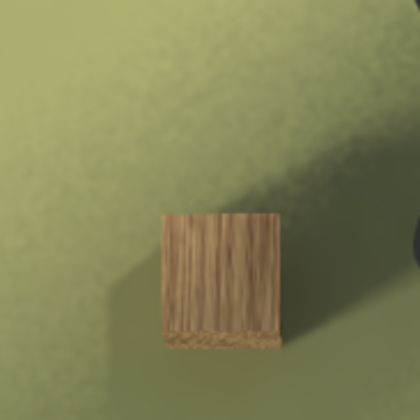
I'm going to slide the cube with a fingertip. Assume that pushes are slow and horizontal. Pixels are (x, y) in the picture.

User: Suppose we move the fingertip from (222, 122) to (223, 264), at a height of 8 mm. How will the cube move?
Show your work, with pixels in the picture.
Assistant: In the picture, it goes mostly down.
The center of mass is at (222, 282). Projected to the push's height, it's at (223, 288).
The push's line passes through the center of mass.
Pushing down, through the center of mass, slides it with almost no turn.
Answer: It slides along with almost no turn.
